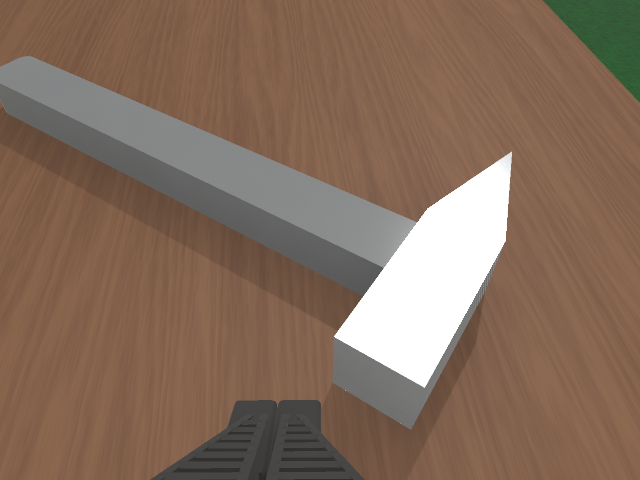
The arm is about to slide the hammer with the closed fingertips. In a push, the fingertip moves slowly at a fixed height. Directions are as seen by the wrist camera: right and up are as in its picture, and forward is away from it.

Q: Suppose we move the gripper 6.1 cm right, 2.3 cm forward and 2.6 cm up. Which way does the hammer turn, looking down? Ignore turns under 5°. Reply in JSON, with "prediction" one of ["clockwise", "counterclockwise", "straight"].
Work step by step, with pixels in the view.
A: The push goes from (278, 415) to (508, 291).
In the view, it goes mostly right.
The center of mass is at (395, 264).
The push's line passes below the center of mass.
Pushing right, below the center of mass, turns it counterclockwise.
Answer: {"prediction": "counterclockwise"}
